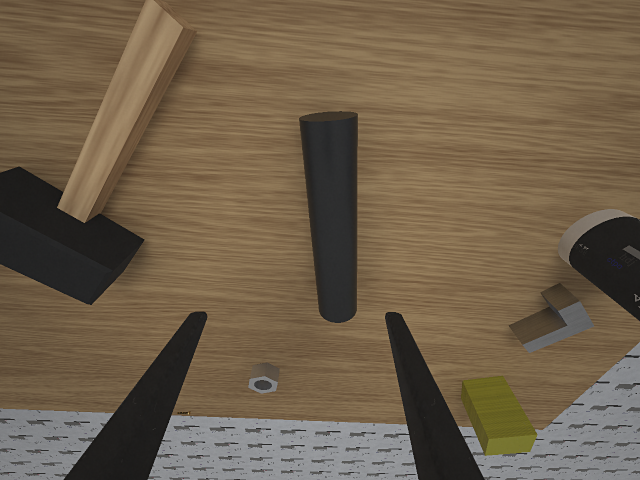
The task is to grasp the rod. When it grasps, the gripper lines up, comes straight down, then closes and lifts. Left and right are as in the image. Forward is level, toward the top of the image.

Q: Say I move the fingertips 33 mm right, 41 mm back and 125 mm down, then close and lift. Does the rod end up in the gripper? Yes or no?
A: Yes

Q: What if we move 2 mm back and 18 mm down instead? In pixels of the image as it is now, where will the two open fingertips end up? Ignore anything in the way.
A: (221, 289) and (377, 290)

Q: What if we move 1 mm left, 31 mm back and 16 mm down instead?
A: (230, 332) and (370, 332)
